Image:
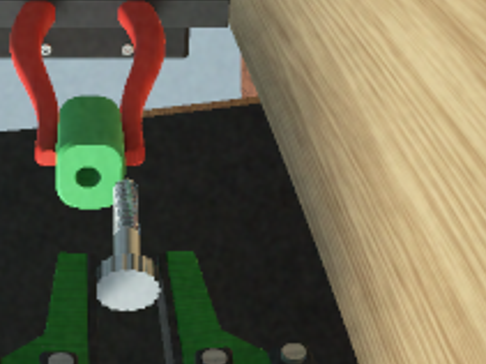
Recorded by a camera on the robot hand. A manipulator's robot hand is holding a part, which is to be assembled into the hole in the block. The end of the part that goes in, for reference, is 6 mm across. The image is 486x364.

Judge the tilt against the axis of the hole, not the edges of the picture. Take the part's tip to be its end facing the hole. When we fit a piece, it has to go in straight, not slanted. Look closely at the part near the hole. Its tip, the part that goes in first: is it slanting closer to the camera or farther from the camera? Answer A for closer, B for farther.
A
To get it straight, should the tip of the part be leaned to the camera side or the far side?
Lean it 5° to the far side.
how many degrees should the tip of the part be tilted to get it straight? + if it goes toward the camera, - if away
-5°
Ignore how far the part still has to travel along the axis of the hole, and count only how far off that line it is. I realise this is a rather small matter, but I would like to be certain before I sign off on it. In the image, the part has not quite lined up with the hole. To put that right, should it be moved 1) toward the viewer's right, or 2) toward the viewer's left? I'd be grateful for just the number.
2
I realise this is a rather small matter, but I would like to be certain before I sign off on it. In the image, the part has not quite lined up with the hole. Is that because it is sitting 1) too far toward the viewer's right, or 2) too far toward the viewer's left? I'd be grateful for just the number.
1
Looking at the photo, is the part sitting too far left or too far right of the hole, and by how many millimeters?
Too far right, 9.5 mm
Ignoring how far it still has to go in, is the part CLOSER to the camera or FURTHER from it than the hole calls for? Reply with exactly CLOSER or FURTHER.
FURTHER
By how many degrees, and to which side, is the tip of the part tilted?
3° to the right
